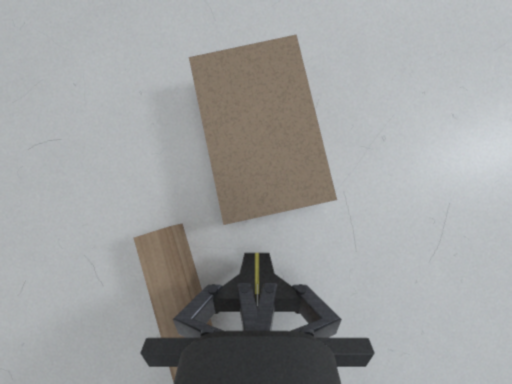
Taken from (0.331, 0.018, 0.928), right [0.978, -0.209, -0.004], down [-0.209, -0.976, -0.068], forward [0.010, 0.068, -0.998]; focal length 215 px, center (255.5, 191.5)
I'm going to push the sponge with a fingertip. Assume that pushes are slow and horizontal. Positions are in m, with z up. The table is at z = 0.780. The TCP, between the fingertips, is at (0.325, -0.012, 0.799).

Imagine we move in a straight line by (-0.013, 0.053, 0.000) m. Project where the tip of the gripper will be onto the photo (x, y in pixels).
(217, 176)

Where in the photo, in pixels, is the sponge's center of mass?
(260, 134)

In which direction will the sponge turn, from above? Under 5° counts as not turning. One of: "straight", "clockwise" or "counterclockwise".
clockwise
